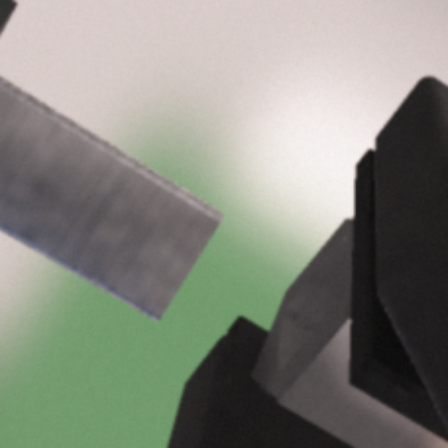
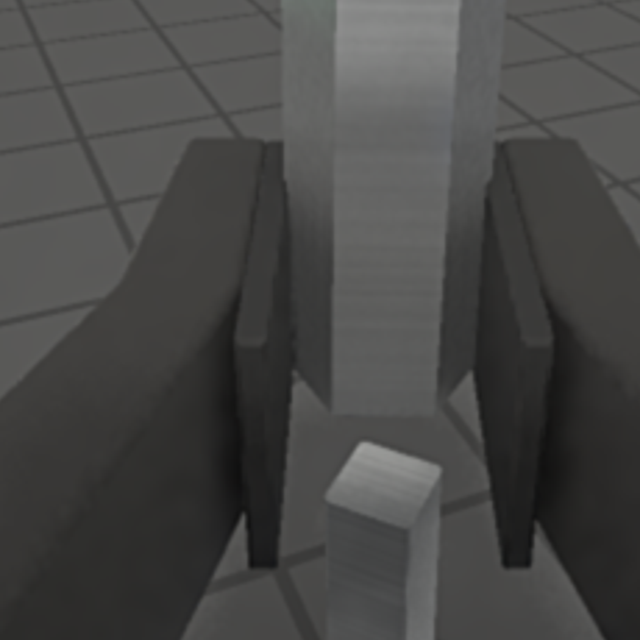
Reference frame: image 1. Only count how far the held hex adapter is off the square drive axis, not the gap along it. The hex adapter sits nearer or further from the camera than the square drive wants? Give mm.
Further, 3.8 mm.
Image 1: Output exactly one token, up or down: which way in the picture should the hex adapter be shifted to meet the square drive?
down
